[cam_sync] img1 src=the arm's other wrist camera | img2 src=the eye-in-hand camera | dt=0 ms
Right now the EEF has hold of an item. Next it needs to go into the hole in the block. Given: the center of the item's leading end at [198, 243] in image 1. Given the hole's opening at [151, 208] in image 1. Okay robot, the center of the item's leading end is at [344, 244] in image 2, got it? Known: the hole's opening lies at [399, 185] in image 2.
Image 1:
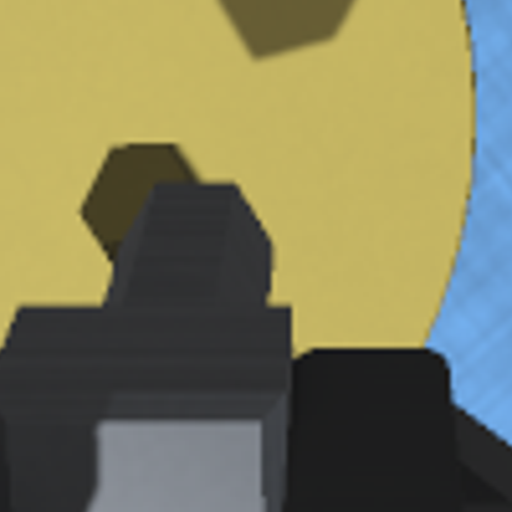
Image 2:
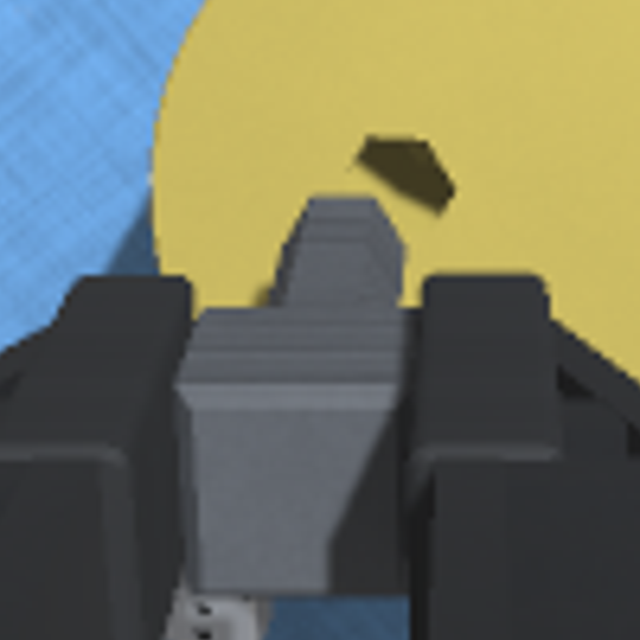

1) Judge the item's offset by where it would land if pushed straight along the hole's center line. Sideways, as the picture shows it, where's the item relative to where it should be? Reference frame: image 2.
Too far left

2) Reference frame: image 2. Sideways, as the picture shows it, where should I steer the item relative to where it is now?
Further right
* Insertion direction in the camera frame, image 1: [-0.24, -0.26, 0.93]
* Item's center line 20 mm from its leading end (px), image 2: [325, 344]

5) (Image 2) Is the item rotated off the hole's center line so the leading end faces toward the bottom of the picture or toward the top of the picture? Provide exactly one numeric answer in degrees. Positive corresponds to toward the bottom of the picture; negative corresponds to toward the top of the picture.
8.1

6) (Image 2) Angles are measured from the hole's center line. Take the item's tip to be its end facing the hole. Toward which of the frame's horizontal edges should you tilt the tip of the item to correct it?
Toward the top edge

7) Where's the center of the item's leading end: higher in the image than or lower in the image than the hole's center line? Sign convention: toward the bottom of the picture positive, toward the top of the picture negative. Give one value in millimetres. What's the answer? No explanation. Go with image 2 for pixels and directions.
0

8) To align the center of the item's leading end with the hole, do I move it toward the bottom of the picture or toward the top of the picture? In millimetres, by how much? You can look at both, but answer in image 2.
0 mm
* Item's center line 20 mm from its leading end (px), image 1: [174, 358]
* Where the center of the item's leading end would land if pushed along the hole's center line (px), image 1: [164, 215]
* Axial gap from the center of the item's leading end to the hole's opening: 12 mm
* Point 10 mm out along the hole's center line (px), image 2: [361, 241]
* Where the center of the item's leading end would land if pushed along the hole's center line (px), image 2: [389, 178]

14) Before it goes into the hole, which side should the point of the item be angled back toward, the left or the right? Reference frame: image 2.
It should be angled back toward the right.
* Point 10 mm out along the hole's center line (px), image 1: [179, 231]
